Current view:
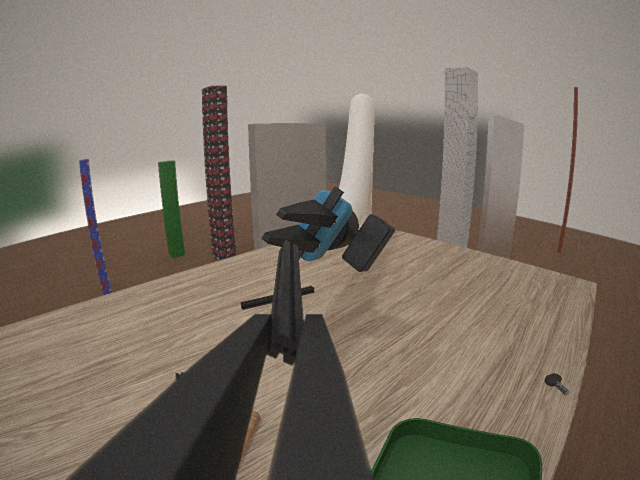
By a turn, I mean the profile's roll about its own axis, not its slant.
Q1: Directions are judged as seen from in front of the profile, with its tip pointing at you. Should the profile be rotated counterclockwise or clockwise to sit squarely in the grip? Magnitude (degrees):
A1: clockwise, 30°
